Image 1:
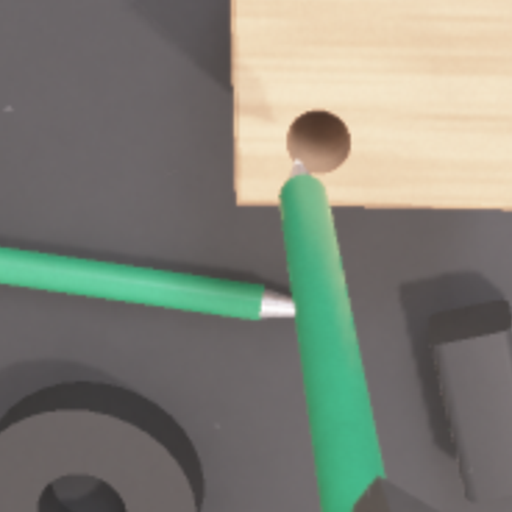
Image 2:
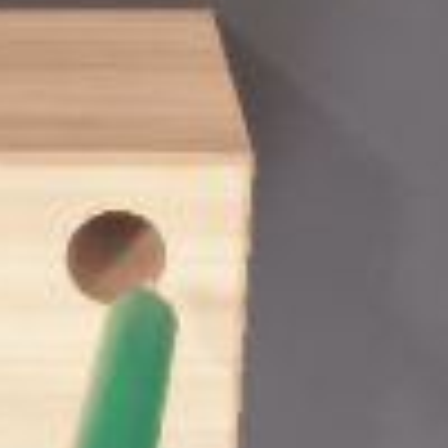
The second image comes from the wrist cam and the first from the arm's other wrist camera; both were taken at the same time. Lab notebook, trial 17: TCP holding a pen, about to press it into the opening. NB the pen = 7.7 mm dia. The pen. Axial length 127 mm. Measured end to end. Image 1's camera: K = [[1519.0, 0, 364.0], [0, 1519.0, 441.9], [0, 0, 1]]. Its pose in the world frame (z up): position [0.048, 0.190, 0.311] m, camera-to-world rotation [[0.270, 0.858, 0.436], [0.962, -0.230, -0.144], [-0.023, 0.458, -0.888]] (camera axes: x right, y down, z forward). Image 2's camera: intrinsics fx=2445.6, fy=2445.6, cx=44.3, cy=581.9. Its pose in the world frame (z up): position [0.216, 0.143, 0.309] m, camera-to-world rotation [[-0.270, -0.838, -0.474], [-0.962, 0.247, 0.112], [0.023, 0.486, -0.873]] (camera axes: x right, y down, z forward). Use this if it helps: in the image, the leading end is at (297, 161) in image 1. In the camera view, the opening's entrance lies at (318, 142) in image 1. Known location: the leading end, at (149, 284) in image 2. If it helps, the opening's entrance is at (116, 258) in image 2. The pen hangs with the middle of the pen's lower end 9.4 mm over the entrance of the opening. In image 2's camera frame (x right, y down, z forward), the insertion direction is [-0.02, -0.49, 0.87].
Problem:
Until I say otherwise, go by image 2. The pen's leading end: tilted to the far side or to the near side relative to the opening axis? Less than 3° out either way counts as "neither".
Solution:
far side
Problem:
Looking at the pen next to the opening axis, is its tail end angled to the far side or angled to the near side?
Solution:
near side
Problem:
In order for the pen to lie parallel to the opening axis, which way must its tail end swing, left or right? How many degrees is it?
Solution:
right, 6°
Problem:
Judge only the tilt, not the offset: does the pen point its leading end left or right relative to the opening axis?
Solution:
right
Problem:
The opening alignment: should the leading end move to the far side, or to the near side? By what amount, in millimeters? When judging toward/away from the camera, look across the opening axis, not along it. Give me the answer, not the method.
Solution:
far side, 0.2 mm
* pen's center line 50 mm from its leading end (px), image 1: (320, 298)
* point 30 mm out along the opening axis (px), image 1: (308, 197)
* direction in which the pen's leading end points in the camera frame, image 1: [-0.10, -0.54, 0.84]
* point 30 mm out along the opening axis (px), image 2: (131, 369)
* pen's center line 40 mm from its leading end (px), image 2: (122, 410)
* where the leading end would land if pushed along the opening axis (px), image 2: (144, 251)
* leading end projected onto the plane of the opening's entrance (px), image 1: (300, 145)
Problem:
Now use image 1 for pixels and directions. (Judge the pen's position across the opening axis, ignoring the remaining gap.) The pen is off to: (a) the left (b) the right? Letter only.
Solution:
a
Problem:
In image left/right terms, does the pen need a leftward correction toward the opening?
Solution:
No
